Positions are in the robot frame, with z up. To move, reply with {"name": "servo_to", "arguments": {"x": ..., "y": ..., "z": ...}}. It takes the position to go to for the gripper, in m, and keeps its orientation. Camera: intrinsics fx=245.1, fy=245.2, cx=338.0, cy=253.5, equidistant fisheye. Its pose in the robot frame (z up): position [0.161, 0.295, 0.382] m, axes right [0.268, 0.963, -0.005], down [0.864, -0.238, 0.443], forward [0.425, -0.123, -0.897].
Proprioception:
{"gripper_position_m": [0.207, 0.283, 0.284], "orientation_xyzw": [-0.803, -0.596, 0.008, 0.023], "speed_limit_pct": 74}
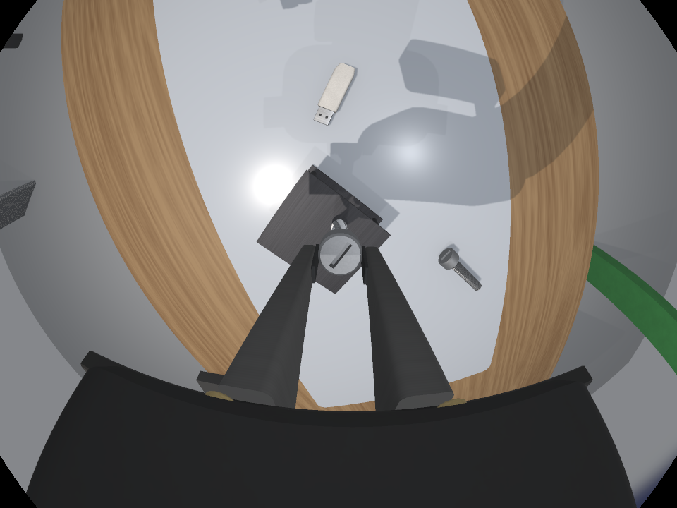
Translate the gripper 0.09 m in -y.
{"name": "servo_to", "arguments": {"x": 0.207, "y": 0.193, "z": 0.284}}
